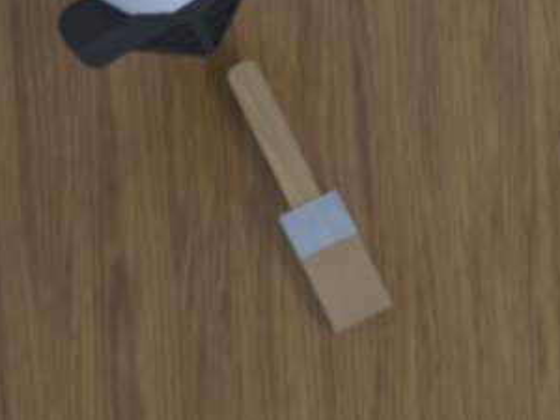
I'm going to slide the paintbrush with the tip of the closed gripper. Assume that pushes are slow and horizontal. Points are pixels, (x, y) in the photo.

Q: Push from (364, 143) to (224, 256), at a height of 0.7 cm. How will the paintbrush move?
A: It slides, and turns counterclockwise by about 50° (seen from above).
